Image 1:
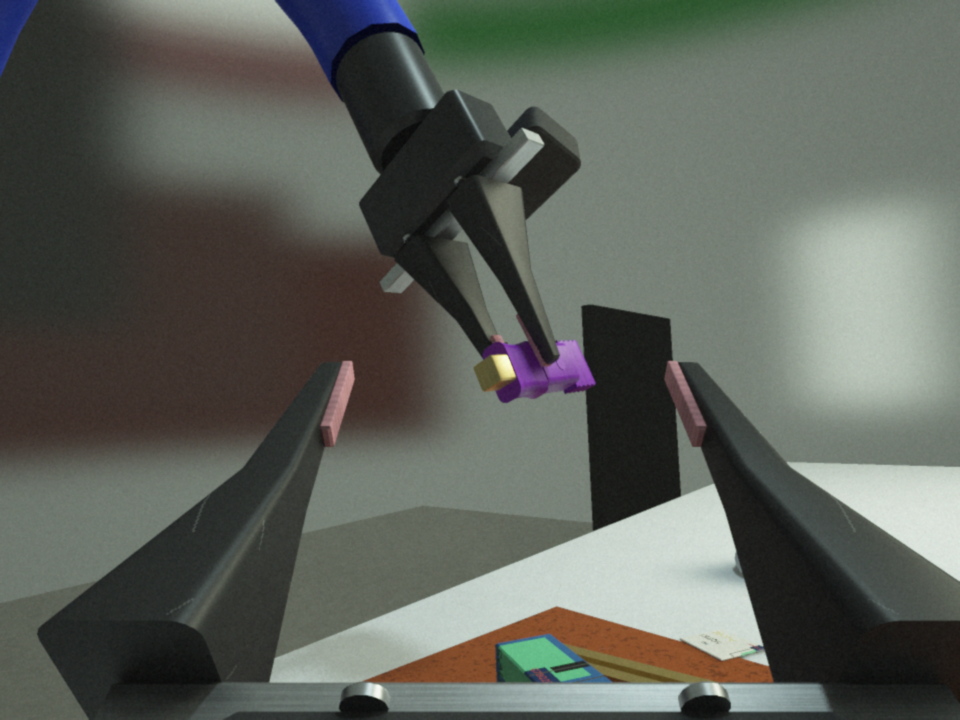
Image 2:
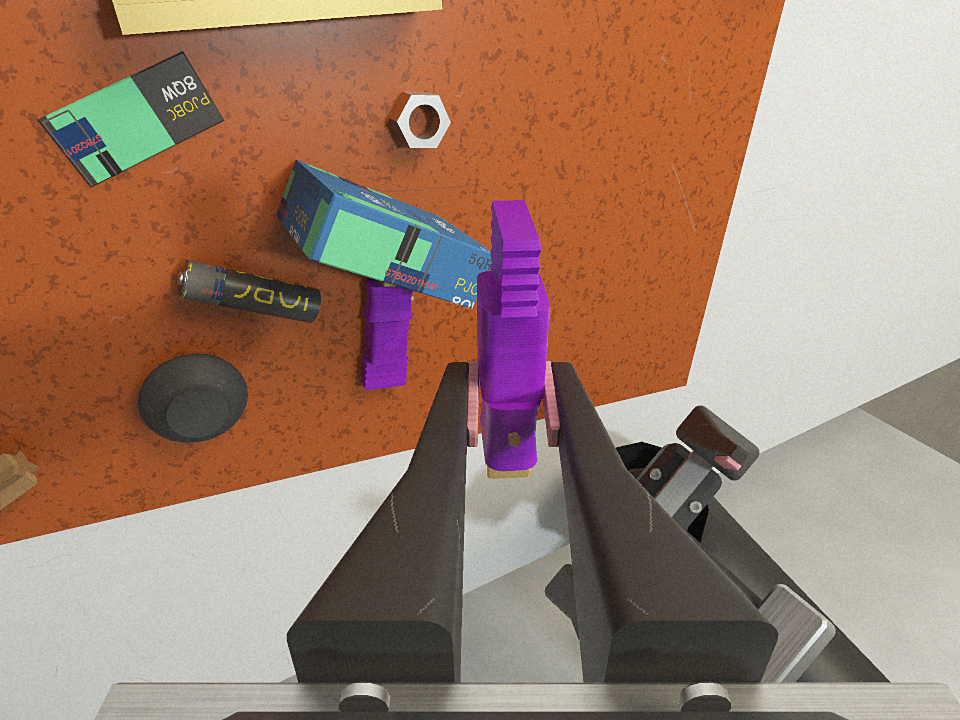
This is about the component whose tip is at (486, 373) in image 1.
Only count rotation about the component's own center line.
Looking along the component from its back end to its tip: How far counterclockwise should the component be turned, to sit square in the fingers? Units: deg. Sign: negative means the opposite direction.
-5
